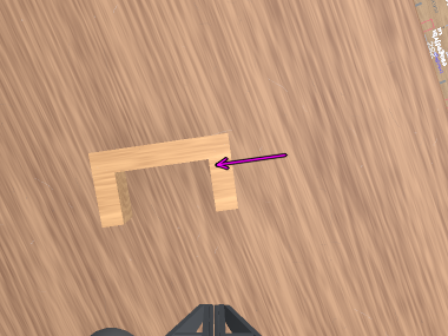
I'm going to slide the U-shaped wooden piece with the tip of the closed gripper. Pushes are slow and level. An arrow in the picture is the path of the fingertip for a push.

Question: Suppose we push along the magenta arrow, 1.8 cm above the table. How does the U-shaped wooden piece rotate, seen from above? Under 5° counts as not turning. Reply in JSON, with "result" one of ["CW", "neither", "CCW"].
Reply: {"result": "neither"}
